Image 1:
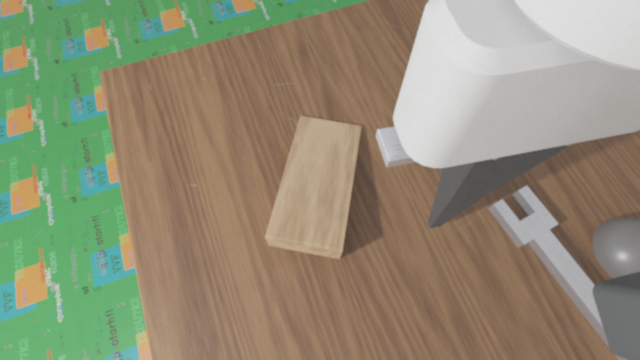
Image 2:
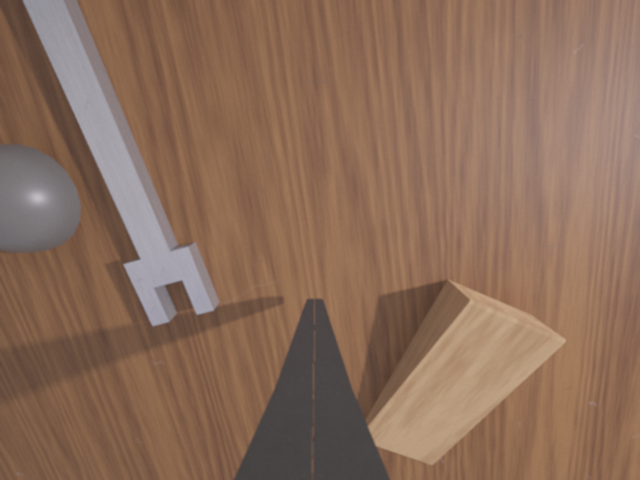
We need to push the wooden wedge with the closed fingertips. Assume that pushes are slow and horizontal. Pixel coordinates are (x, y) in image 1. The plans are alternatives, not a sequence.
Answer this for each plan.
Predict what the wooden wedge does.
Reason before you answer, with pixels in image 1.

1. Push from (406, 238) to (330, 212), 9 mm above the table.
Center of mass: (314, 195)
Looking along the push, its line passes 9 mm left of the center of mass.
Pushing on the left turns it clockwise.
Answer: It slides, and turns clockwise by about 10° (seen from above).

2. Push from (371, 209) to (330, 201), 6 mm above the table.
Center of mass: (314, 195)
Looking along the push, its line passes 1 mm left of the center of mass.
That leaves almost no lever to turn it.
Answer: It slides along with almost no turn.

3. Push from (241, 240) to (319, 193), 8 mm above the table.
Center of mass: (314, 195)
The line of the push goes through the center of mass.
The fingertip meets that side 44° from head-on, so it slides along it, and the force ends up right of the center of mass.
That turns it counterclockwise.
Answer: It slides, and turns counterclockwise by about 15° (seen from above).

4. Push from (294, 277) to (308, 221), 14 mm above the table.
Center of mass: (314, 195)
The line of the push goes through the center of mass.
That leaves almost no lever to turn it.
Answer: It slides along with almost no turn.

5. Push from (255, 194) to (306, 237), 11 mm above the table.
Center of mass: (314, 195)
Looking along the push, its line passes 30 mm right of the center of mass.
Pushing on the right turns it counterclockwise.
Answer: It slides, and turns counterclockwise by about 30° (seen from above).

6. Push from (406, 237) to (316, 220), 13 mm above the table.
Center of mass: (314, 195)
Looking along the push, its line passes 21 mm left of the center of mass.
Pushing on the left turns it clockwise.
Answer: It slides, and turns clockwise by about 20° (seen from above).

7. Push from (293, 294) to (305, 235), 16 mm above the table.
Center of mass: (314, 195)
The line of the push goes through the center of mass.
That leaves almost no lever to turn it.
Answer: It slides along with almost no turn.
